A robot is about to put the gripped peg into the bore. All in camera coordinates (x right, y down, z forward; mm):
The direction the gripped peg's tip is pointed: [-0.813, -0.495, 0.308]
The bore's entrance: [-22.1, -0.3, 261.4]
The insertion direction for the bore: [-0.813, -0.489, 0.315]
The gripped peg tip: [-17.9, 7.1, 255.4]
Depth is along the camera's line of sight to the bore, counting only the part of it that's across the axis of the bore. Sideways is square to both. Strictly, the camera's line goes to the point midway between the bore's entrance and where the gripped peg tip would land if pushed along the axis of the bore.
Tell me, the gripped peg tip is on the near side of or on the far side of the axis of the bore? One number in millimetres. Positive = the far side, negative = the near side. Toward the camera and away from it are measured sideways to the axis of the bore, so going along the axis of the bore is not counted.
-3
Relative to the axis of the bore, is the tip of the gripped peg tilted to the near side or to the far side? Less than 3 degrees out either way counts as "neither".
neither
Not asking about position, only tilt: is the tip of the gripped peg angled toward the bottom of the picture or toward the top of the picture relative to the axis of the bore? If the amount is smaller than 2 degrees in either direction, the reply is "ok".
ok
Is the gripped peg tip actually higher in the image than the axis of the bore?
no
